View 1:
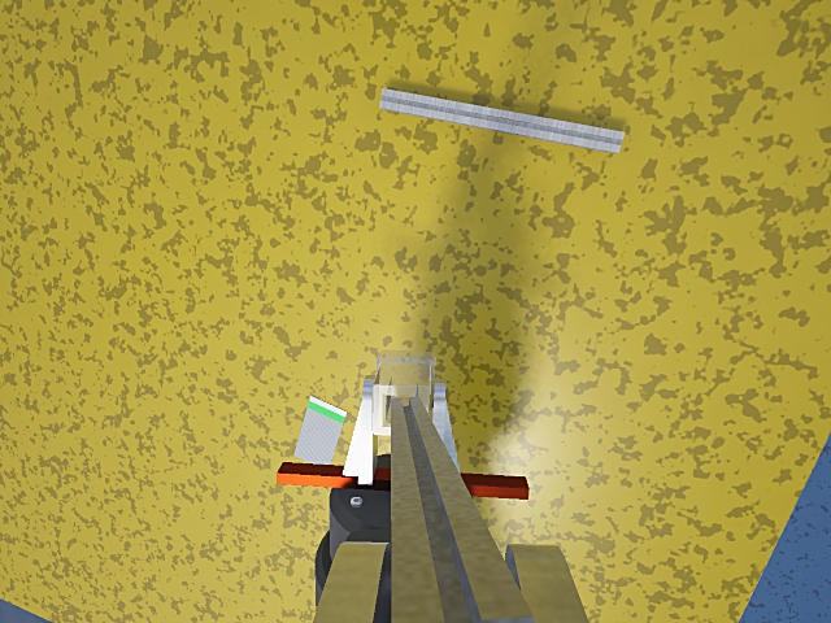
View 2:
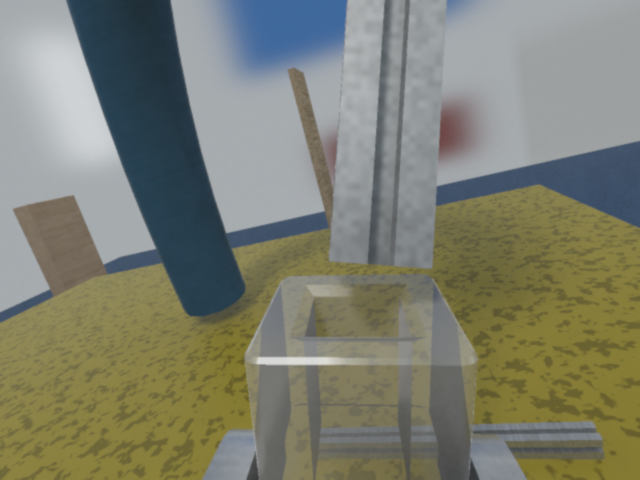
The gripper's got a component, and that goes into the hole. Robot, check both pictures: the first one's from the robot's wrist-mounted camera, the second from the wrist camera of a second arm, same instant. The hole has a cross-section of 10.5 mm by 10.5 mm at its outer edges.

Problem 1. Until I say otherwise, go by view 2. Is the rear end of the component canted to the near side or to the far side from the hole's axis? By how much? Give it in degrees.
19° to the far side
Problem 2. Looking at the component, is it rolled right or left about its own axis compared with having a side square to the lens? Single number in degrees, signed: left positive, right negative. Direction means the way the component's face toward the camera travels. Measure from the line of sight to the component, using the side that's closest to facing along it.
-8
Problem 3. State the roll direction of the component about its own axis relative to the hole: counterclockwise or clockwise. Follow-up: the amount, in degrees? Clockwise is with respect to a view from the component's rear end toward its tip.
4° counterclockwise
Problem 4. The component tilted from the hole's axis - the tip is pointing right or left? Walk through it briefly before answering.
Tip at (373,264)
20 mm back along its center line: (385,89)
If it were straight, that would be at (371,69)
The difference has a component of 16.0 px right
At about 9.62 px/mm, that's 16.0 / 9.62 = 1.7 mm
Its rear end leans asin(1.7 / 20) = 5° that way, so its tip points left
=> Left
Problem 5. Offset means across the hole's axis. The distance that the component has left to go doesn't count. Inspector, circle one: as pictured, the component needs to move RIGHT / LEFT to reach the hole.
Left
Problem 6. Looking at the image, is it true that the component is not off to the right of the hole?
No
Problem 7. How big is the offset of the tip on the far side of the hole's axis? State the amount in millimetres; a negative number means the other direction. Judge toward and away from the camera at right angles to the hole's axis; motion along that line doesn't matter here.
2.0
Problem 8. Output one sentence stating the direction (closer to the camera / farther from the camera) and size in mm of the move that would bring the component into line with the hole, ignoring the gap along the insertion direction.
Move it 2.0 mm closer to the camera.
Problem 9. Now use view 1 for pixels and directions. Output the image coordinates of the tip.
(405,412)
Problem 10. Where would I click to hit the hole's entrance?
(400,411)
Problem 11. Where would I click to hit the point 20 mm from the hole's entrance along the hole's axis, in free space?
(394,441)
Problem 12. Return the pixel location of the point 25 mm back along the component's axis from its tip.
(408,425)
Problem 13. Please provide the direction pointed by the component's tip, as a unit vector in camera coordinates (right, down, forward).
[-0.05, 0.06, 1.00]
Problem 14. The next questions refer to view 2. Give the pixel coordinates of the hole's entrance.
(356,306)
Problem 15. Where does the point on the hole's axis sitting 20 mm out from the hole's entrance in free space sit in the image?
(351,114)
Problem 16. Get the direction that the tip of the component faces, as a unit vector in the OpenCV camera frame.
[-0.07, 1.00, -0.06]
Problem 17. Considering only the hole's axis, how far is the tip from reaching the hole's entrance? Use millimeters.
4.2 mm
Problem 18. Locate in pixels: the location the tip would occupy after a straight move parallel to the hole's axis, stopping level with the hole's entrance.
(374,299)
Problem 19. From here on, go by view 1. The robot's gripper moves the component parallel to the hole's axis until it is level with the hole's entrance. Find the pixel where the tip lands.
(406,406)
